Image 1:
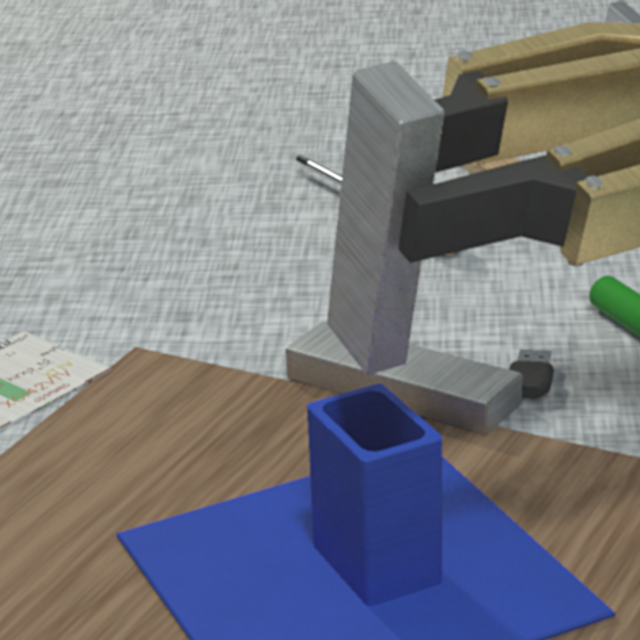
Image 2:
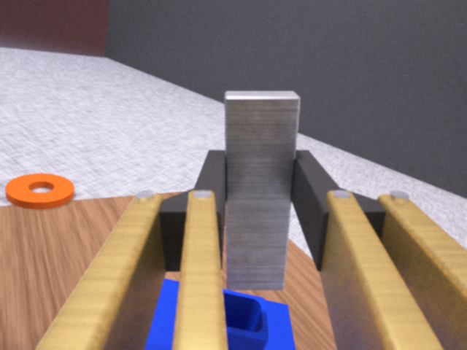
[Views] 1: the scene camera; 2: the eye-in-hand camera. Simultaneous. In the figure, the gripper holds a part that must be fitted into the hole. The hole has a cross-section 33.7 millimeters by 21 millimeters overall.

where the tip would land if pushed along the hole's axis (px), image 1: (367, 410)
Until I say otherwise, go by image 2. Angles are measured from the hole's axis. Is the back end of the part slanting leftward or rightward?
It slants leftward.
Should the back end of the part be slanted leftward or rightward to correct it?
It should be slanted rightward.
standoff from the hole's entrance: 22.8 mm
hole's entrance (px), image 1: (372, 420)
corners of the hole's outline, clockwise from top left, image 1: (317, 405), (377, 387), (431, 436), (368, 454)
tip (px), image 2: (254, 280)
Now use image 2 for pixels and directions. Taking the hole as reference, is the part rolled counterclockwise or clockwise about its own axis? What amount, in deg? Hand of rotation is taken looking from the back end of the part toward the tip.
1 deg counterclockwise
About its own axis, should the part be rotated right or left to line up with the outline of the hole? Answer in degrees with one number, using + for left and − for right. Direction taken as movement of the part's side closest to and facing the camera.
+1
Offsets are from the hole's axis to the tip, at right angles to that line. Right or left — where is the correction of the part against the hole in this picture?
Left
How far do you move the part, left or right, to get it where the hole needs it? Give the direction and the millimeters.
6.4 mm left
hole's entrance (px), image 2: (230, 309)
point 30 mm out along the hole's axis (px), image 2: (245, 263)
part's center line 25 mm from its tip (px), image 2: (256, 236)
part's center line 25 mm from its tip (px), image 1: (374, 277)
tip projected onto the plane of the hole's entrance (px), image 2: (242, 314)
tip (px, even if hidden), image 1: (365, 343)
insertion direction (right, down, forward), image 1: [0.09, 0.83, 0.55]
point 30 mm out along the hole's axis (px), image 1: (370, 331)
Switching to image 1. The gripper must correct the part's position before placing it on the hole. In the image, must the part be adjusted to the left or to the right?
To the right
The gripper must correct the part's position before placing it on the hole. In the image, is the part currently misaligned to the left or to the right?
To the left
